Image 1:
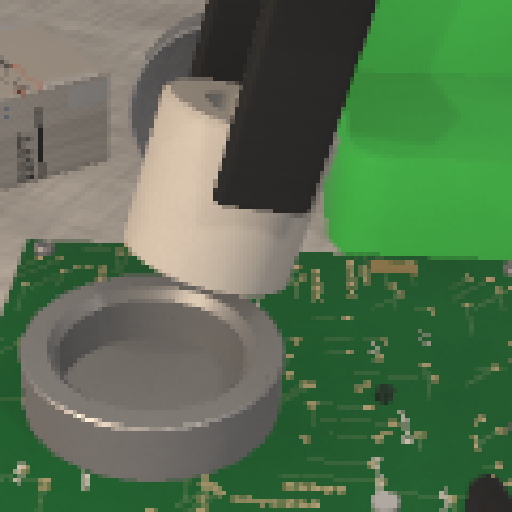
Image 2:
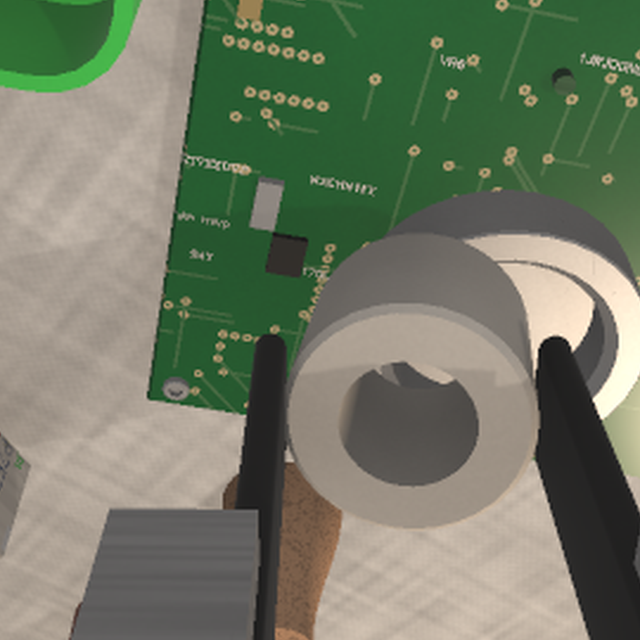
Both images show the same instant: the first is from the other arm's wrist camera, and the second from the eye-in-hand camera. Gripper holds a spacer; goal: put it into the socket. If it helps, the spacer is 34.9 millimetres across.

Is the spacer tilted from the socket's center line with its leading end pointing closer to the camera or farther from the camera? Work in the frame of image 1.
Closer
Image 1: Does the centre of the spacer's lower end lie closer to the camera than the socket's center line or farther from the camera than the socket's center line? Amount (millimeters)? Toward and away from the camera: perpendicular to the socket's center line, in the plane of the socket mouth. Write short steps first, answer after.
Image 1: leading end at (206, 255), socket at (151, 344)
Image 2: leading end at (419, 336), socket at (498, 356)
Let g be the gap along the axis, d the offset away from image 1's camera, and s the offset to the right in image 1
s ≈ 10.5 mm
In image 1 it looks 18.0 mm out along the axis: 0.81 g + 0.58 d - 0.02 s = 18.0
In image 2 it looks -11.7 mm across the axis (right is positive): -0.92 d + 0.39 s = -11.7
Solving: g = 10.2 mm, d = 17.2 mm
=> 17.2 mm farther
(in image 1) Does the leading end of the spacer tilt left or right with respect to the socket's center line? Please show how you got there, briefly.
Leading end at (206, 255)
10 mm back along its center line: (220, 210)
If it were straight, that would be at (208, 212)
The difference has a component of 12.7 px right
At about 5.06 px/mm, that's 12.7 / 5.06 = 2.5 mm
Its rear end leans asin(2.5 / 10) = 14° that way, so its leading end points left
=> Left
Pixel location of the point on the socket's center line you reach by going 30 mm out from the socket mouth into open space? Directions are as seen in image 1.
(152, 209)
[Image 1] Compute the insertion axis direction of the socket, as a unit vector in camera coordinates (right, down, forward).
[0.03, 0.74, 0.67]
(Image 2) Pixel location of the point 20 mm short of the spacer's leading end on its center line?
(412, 391)
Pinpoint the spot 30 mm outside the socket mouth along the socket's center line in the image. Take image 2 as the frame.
(522, 483)
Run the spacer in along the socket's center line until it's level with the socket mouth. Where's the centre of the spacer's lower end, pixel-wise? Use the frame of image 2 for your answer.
(415, 298)
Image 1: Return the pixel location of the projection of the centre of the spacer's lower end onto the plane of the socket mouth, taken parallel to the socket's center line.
(204, 297)
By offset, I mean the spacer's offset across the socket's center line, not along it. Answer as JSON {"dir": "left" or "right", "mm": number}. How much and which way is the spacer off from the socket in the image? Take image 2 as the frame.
{"dir": "left", "mm": 12.5}
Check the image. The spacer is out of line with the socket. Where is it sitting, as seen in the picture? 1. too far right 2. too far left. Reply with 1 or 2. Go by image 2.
2
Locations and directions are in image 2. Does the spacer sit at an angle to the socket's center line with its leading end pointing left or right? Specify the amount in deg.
4° right
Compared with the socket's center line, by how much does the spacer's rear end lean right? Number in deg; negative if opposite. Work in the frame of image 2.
-4
